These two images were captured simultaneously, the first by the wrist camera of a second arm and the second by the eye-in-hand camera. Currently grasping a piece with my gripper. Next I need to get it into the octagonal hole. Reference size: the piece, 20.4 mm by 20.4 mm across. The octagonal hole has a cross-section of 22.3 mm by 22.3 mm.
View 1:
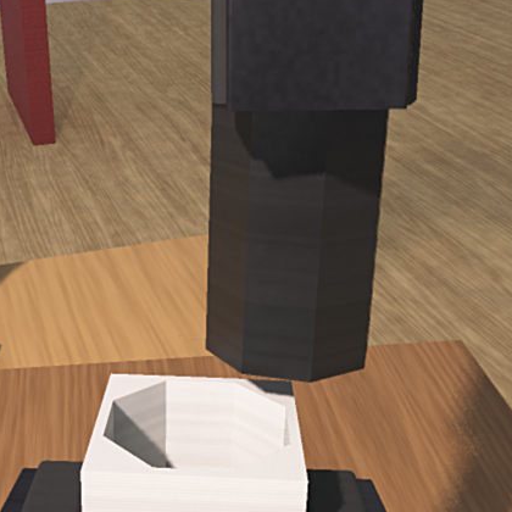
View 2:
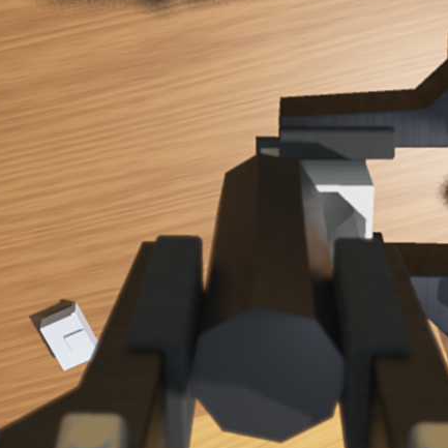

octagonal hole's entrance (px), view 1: (197, 421)
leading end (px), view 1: (287, 346)
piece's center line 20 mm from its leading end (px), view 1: (296, 199)
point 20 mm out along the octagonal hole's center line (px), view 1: (201, 267)
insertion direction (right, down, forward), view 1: [-0.01, 0.95, 0.31]
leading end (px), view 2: (268, 200)
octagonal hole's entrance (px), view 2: (315, 237)
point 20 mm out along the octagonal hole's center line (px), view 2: (321, 285)
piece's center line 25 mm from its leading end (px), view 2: (268, 260)
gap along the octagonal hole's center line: 6 mm
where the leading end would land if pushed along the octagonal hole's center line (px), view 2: (268, 189)
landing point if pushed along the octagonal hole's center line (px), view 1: (285, 386)
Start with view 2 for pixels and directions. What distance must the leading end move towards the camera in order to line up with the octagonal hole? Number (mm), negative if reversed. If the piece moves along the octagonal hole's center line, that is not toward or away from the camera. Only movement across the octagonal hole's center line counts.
-12
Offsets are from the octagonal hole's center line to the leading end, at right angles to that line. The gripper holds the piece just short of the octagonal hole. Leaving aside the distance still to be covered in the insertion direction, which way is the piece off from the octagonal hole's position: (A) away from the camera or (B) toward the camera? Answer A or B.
B
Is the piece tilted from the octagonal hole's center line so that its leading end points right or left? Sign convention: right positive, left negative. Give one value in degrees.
0
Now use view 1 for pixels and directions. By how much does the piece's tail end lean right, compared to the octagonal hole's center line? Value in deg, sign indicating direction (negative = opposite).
0
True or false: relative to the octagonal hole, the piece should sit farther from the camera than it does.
False
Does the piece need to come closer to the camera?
Yes.
